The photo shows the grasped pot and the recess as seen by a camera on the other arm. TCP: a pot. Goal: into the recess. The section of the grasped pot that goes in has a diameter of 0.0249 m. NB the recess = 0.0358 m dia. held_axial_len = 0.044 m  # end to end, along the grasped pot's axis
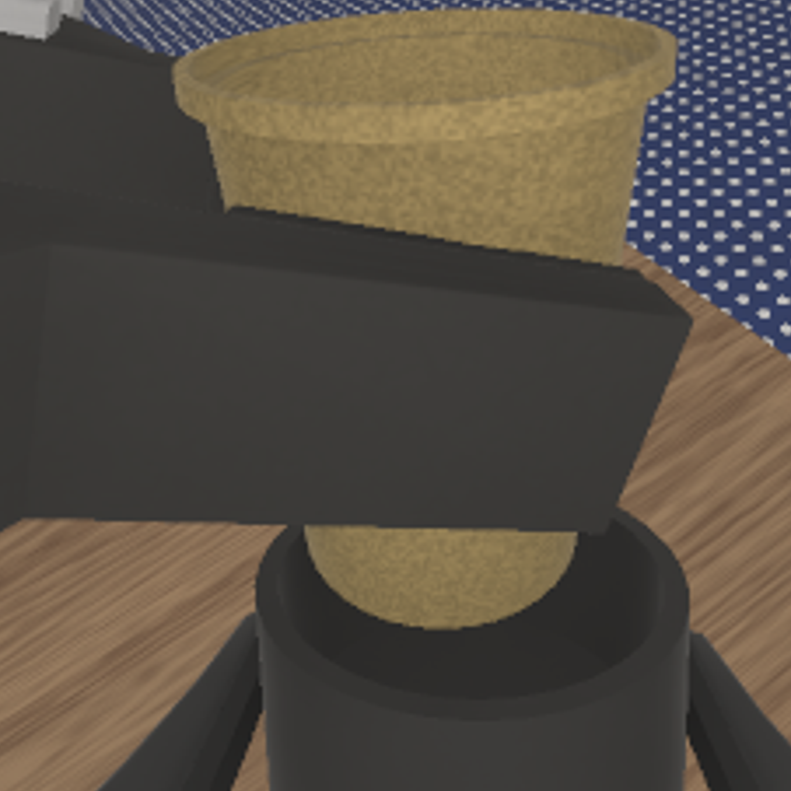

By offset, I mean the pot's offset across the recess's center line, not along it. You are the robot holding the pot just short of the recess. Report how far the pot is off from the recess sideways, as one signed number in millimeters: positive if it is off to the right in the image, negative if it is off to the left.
-2 mm
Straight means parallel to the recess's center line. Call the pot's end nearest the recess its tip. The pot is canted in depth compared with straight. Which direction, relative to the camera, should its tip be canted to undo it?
Toward the camera
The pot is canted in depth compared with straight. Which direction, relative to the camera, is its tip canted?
Away from the camera
